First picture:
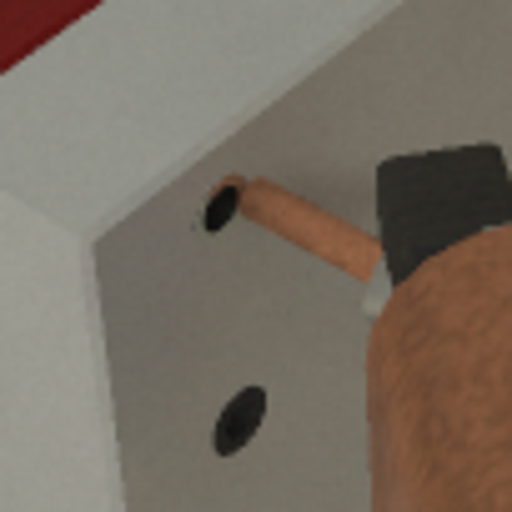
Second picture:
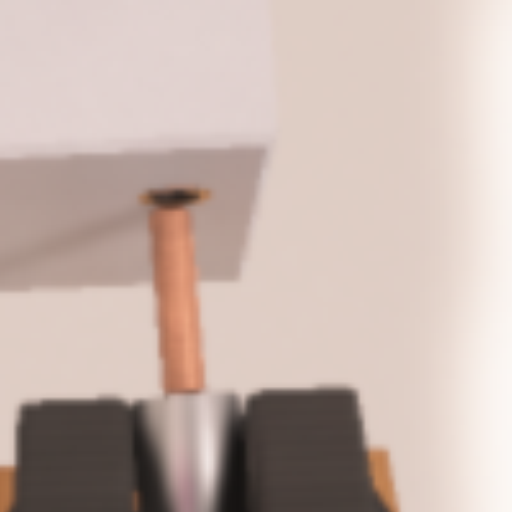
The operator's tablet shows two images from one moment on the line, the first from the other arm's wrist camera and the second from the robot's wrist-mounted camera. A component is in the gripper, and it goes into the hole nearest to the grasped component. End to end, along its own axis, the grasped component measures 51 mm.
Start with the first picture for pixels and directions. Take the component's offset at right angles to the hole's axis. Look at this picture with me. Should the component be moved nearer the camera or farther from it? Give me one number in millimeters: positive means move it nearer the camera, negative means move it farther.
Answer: +2 mm

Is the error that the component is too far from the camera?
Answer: Yes

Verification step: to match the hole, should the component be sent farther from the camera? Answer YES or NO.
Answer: NO

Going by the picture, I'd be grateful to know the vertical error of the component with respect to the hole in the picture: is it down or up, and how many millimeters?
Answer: Up, 2 mm

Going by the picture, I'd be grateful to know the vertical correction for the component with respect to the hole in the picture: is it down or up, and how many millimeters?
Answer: Down, 2 mm
